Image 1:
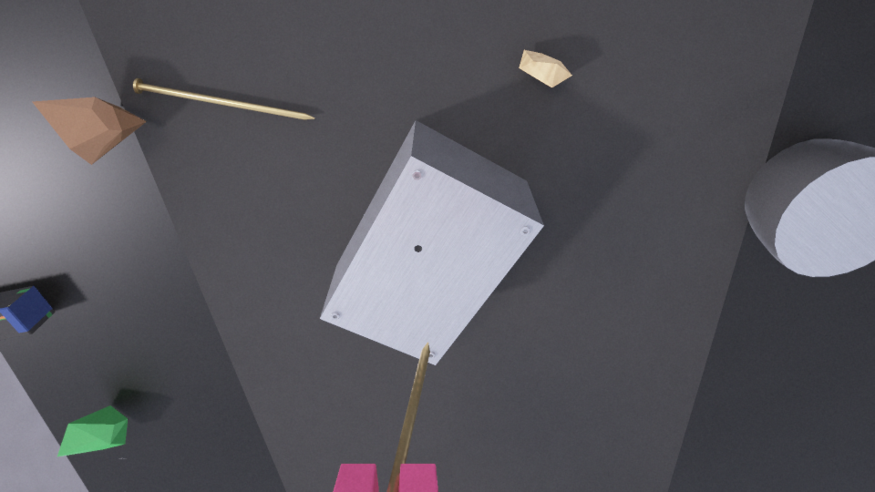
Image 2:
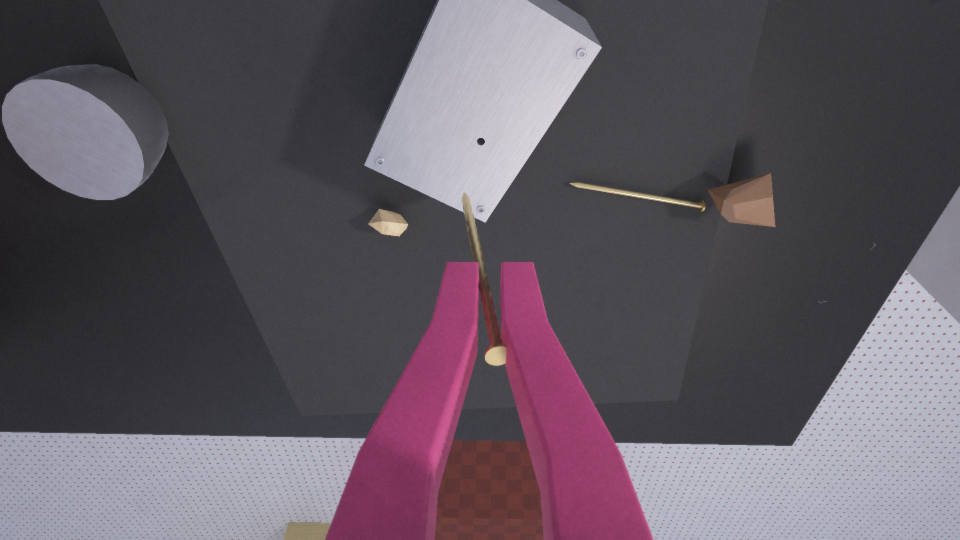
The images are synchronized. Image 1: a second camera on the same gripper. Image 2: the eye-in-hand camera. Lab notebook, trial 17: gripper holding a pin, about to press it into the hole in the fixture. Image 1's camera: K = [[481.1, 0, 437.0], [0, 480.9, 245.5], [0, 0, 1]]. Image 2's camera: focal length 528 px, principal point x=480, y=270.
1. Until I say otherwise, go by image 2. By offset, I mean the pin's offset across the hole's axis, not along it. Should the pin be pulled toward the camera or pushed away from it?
pushed

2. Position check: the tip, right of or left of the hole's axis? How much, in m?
Left, 0.005 m

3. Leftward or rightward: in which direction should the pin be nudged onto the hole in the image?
Rightward
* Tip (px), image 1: x=427, y=342
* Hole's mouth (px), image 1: x=418, y=248
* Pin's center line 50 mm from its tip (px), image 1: x=395, y=482
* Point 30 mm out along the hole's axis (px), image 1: x=415, y=292
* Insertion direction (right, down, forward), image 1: [0.00, -0.53, 0.85]
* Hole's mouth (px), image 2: x=480, y=141
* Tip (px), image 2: x=464, y=192
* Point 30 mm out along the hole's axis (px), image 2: x=479, y=175
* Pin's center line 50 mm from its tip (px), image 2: x=483, y=286
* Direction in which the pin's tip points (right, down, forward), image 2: [-0.13, -0.62, 0.78]
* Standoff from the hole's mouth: 0.051 m
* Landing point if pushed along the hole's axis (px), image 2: x=469, y=131
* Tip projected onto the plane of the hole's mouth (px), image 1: x=430, y=258

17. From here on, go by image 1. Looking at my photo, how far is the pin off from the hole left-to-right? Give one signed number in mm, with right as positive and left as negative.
+5 mm

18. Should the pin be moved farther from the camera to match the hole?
No

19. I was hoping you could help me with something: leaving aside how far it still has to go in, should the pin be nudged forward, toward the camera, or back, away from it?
forward
